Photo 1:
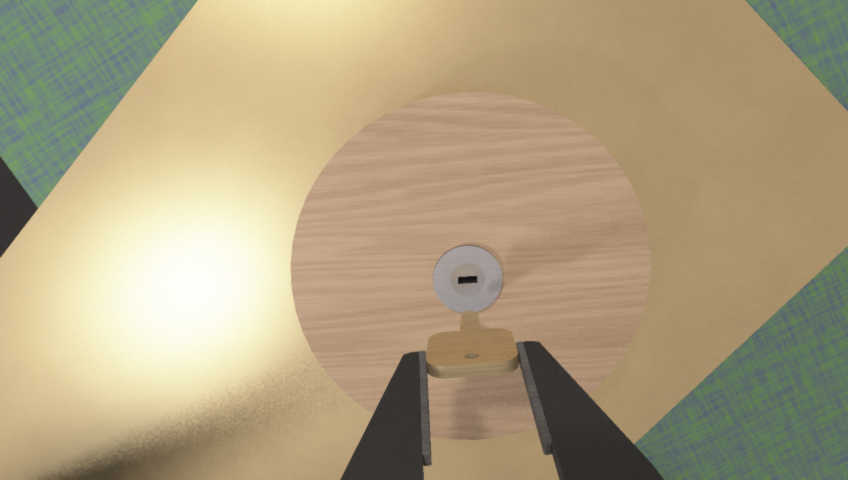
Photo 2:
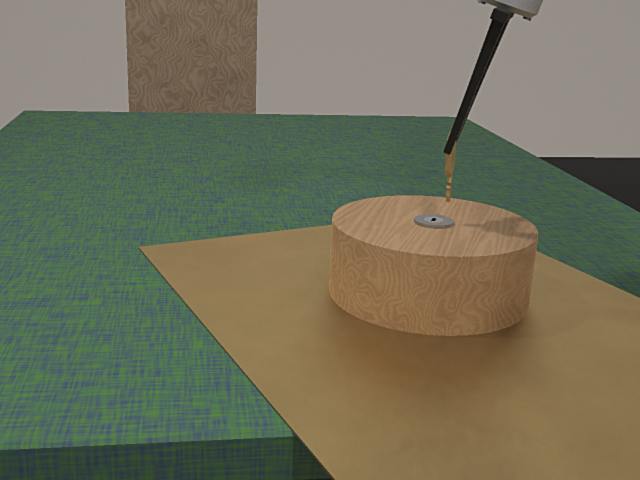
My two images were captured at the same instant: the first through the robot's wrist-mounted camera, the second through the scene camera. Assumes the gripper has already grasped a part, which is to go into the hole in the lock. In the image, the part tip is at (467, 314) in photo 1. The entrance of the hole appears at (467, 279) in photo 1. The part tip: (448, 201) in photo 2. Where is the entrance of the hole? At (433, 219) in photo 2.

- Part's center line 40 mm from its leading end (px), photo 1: (472, 360)
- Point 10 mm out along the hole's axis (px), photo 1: (469, 287)
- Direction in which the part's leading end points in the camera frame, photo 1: [0.05, -0.18, 0.98]
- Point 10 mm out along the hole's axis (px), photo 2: (435, 205)
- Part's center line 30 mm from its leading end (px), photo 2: (450, 157)
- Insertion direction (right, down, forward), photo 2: [-0.04, 0.95, 0.31]
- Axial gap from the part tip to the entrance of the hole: 13.9 mm
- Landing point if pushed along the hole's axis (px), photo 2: (446, 221)
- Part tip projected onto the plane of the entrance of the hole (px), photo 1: (465, 301)
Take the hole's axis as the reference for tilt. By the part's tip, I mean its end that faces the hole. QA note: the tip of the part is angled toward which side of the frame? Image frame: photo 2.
Right
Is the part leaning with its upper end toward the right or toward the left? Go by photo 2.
Its upper end is leaning toward the left.
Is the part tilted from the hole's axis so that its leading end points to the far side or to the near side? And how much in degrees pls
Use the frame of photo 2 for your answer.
Far side, 3 deg
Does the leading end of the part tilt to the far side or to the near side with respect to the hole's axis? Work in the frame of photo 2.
Far side
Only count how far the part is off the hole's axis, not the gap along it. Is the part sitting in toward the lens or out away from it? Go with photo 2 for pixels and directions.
in
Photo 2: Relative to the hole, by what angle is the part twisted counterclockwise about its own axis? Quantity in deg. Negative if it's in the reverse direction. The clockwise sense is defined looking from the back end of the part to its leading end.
2
